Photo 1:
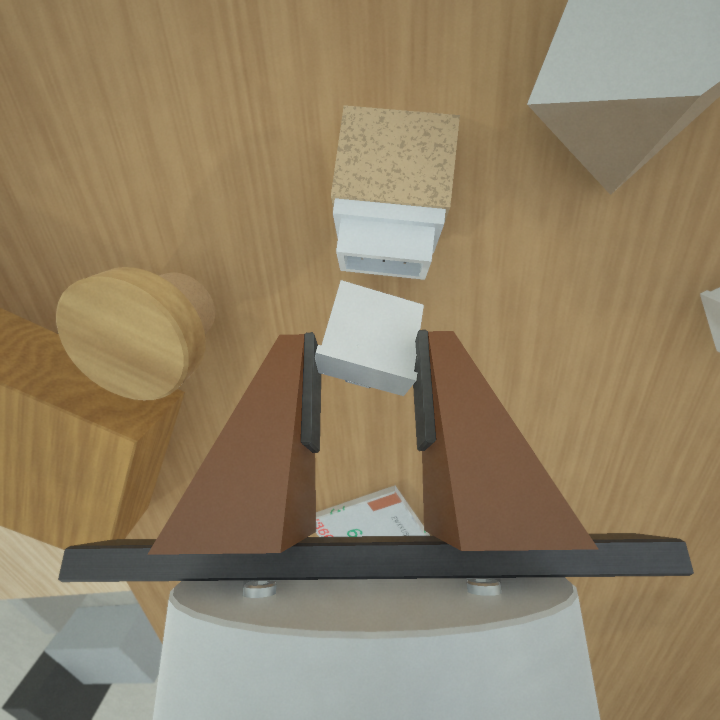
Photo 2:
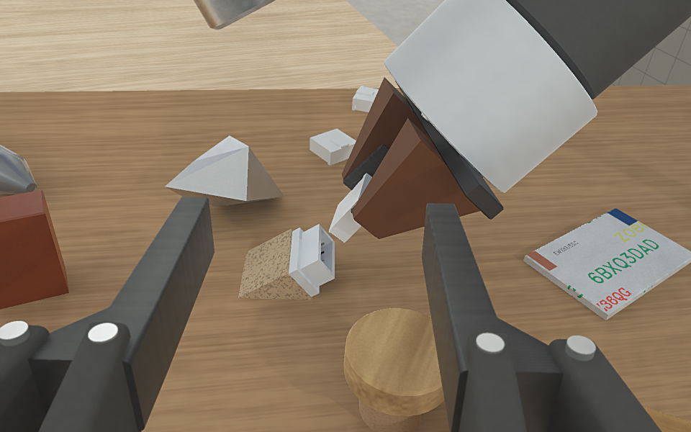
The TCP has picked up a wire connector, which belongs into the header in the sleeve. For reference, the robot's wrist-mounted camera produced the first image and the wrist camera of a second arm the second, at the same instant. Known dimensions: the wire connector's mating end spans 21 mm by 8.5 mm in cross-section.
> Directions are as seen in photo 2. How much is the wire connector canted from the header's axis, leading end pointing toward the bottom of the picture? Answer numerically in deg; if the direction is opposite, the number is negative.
15.3
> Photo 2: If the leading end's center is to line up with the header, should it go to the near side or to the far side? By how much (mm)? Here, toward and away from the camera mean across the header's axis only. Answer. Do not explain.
5 mm to the far side
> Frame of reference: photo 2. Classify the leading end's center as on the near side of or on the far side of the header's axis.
near side
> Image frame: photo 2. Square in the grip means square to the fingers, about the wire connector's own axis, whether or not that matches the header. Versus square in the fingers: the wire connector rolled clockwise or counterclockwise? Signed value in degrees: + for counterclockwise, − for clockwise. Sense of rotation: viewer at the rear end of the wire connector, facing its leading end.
-13.3
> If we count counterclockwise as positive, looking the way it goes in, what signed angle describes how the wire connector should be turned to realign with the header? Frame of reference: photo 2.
10.4°
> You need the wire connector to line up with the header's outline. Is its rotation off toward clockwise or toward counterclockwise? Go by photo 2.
It's off toward clockwise.
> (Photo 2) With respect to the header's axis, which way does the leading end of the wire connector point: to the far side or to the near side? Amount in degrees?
15.4° to the far side
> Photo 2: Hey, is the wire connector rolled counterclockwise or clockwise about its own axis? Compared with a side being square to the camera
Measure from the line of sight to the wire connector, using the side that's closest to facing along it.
counterclockwise
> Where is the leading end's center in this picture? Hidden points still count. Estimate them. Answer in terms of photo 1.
[378, 302]
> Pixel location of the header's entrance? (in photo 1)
[382, 266]
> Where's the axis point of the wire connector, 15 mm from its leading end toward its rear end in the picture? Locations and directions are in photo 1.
[367, 351]
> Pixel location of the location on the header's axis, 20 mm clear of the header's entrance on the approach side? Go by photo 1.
[374, 335]
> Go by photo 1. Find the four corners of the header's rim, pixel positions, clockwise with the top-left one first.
[343, 255], [423, 263], [419, 276], [346, 268]
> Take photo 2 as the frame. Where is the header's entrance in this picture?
[326, 250]
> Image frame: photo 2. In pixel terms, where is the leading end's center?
[340, 223]
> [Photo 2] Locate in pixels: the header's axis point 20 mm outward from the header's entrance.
[364, 230]
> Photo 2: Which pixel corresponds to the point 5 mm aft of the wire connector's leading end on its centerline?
[347, 216]
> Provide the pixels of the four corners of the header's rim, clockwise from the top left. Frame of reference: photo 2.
[321, 228], [332, 241], [332, 272], [320, 259]
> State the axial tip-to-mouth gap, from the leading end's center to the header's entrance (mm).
13
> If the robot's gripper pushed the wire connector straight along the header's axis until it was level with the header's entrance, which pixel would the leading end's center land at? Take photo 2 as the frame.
[315, 237]
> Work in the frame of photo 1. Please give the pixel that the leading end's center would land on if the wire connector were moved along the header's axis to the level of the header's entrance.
[384, 252]
